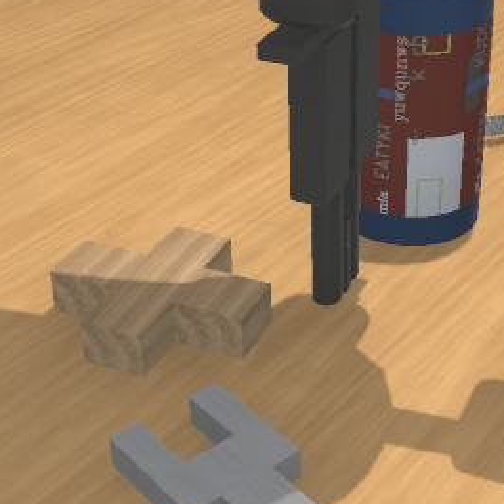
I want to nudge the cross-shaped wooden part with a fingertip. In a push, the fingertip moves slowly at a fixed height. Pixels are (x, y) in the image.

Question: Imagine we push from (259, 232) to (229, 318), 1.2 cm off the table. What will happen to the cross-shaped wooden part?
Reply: It slides, and turns clockwise by about 30° (seen from above).

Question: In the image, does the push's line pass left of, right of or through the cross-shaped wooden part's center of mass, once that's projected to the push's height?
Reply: Right of it

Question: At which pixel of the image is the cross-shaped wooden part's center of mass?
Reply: (161, 297)

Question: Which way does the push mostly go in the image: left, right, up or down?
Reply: down
